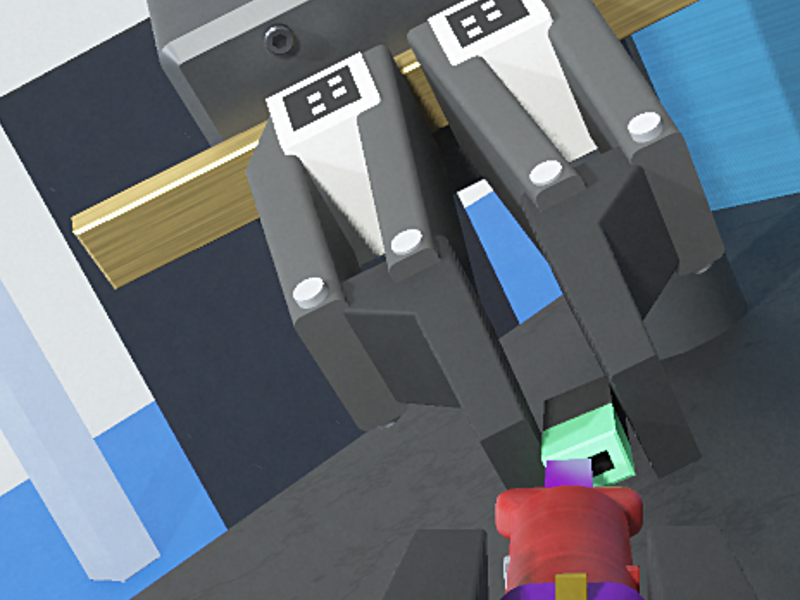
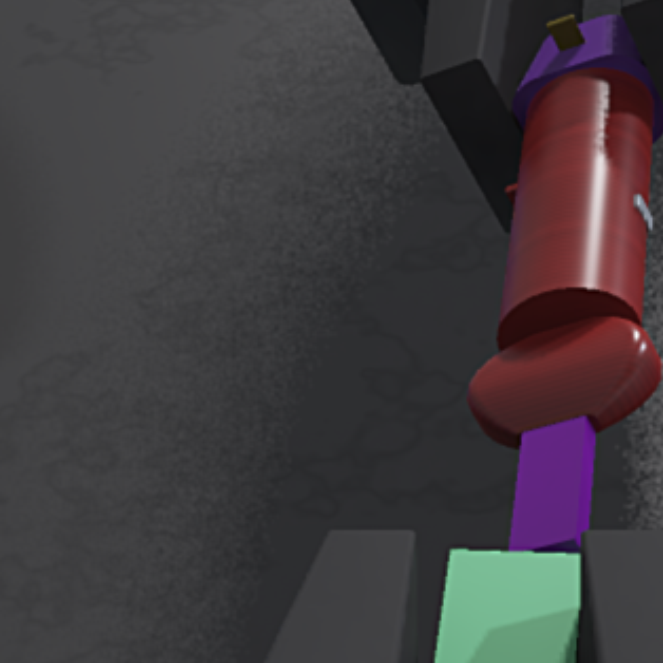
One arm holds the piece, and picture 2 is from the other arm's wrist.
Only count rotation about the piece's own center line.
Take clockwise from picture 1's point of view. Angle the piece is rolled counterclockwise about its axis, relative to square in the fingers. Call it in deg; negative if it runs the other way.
0
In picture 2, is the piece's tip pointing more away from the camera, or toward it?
toward
